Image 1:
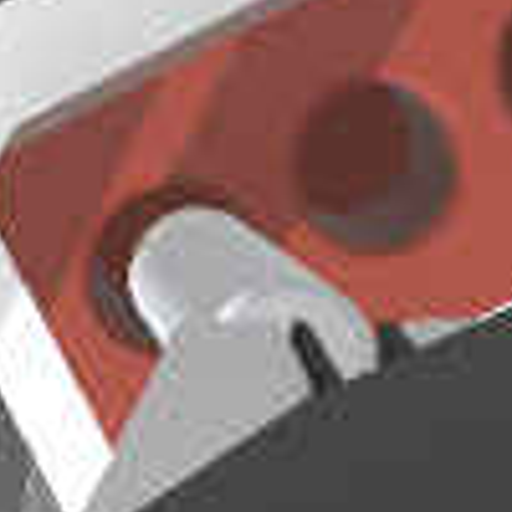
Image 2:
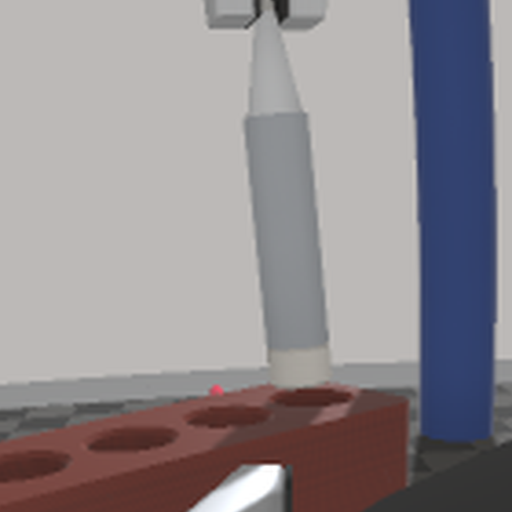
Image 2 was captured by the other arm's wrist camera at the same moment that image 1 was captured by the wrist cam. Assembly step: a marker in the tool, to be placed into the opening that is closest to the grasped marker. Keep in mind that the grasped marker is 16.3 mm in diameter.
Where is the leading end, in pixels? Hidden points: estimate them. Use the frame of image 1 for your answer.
(196, 274)

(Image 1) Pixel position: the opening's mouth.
(173, 269)

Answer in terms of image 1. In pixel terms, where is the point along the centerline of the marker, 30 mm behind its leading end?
(229, 308)

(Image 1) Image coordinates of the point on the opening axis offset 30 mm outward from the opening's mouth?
(184, 302)

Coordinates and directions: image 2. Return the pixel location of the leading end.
(301, 382)

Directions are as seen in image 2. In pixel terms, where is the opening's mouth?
(311, 397)

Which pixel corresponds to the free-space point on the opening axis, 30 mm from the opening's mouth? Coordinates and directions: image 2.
(308, 283)

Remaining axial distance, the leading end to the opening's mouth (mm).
4 mm

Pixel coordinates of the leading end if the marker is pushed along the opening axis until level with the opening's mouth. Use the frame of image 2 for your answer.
(301, 398)

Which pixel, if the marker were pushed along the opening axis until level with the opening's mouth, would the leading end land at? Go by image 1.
(195, 270)

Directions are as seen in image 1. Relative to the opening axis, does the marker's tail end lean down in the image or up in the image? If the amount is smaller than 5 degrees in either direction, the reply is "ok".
ok

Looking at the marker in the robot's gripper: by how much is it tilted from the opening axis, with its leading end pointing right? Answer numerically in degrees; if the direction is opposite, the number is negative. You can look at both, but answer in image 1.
-4

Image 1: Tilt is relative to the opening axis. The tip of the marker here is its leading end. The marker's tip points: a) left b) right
a

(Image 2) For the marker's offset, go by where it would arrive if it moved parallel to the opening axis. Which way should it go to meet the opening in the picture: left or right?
Right

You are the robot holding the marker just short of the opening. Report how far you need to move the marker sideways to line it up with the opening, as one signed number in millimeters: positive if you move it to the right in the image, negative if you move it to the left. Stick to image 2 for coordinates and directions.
+3 mm
